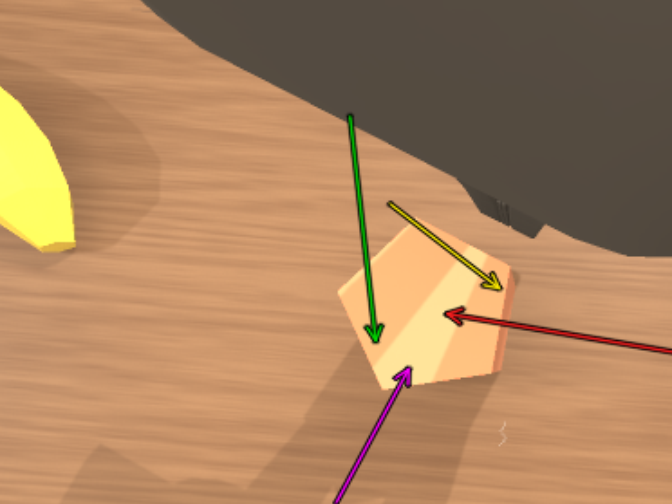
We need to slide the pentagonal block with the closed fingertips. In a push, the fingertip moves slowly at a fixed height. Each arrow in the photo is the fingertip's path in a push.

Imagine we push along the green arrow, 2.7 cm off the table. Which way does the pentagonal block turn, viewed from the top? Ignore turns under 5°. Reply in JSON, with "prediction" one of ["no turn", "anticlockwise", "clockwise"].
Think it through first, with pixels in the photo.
The push goes from [349, 115] to [375, 340].
In the photo, it goes mostly down.
The center of mass is at [440, 313].
The push's line passes left of the center of mass.
Pushing down, left of the center of mass, turns it counterclockwise.
Answer: {"prediction": "anticlockwise"}
